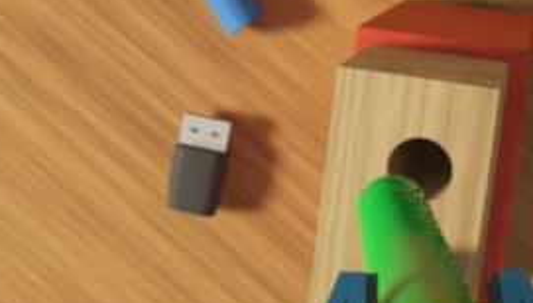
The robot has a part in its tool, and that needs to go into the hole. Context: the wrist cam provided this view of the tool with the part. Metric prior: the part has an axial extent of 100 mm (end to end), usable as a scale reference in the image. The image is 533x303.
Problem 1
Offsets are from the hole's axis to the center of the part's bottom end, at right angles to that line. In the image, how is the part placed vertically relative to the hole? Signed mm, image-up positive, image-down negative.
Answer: +7.6 mm
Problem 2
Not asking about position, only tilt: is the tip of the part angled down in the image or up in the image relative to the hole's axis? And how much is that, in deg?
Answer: Down, 2°
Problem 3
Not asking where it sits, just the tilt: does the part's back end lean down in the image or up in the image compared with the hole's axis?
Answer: Up
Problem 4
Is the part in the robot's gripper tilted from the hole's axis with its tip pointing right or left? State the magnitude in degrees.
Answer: Left, 10°
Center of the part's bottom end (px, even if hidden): [391, 209]
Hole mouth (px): [419, 170]
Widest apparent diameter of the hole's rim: 67 px
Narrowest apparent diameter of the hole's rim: 65 px
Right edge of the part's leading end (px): [423, 209]
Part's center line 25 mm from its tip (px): [402, 242]
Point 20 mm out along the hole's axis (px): [408, 190]
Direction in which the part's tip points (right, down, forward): [-0.06, -0.04, 1.00]
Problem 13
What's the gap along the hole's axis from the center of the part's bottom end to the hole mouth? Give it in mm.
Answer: Unclear from nearly end-on: about 52 to 81 mm. A look from the side would help.
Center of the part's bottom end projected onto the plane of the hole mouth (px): [437, 131]
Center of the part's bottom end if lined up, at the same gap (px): [367, 260]
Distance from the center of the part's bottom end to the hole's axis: 8.4 mm
